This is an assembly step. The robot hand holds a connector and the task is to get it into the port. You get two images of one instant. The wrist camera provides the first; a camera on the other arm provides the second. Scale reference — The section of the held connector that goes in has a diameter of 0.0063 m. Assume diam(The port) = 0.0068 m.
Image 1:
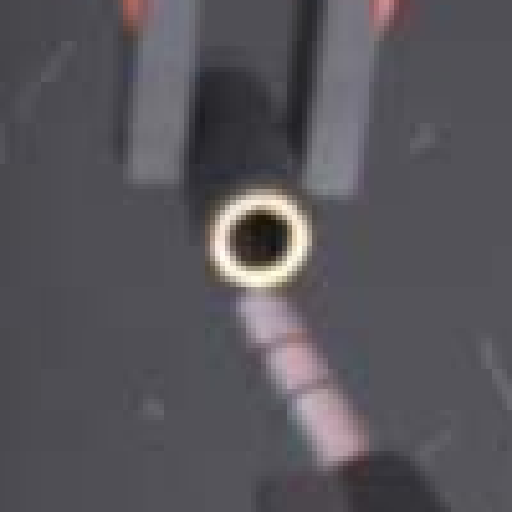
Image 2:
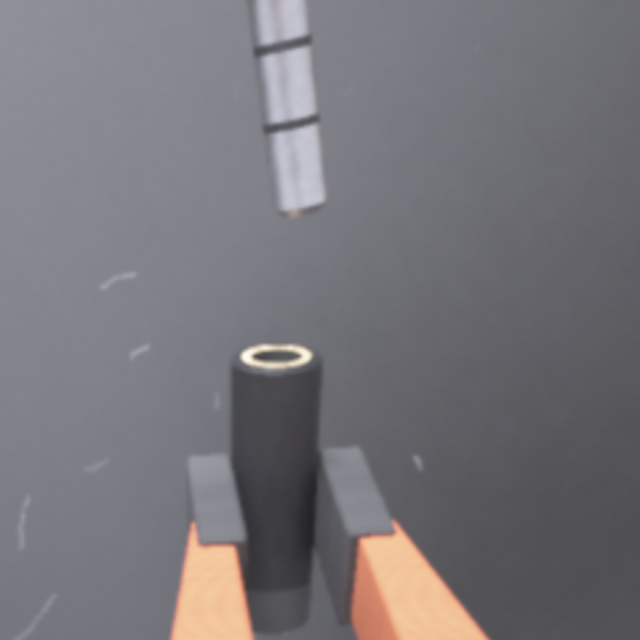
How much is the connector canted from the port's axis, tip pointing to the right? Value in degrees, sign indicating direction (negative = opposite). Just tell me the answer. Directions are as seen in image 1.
-7.1
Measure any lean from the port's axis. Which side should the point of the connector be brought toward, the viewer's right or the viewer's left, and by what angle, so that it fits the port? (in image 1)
The viewer's right, 7.1°
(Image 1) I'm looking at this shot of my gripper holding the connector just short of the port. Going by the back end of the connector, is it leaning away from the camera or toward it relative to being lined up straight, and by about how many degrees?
Away from the camera, 5.5°
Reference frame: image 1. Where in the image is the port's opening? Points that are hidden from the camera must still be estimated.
[259, 240]
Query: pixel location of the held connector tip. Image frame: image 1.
[256, 320]
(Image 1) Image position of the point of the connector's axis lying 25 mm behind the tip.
[344, 472]
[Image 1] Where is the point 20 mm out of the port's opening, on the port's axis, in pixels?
[291, 334]
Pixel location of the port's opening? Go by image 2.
[276, 356]
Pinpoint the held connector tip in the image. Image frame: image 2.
[301, 212]
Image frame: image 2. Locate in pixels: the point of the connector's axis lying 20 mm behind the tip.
[278, 13]
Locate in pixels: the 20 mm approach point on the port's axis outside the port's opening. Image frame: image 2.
[280, 183]
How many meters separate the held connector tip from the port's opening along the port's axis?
0.0167 m
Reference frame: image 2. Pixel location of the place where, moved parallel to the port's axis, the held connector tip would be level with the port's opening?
[296, 354]
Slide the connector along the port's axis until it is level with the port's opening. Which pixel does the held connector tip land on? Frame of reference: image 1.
[232, 242]
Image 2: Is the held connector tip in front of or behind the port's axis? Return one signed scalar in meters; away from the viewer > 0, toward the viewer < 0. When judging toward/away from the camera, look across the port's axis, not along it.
0.0008
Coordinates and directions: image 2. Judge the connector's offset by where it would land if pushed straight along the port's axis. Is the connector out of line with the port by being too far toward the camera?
No
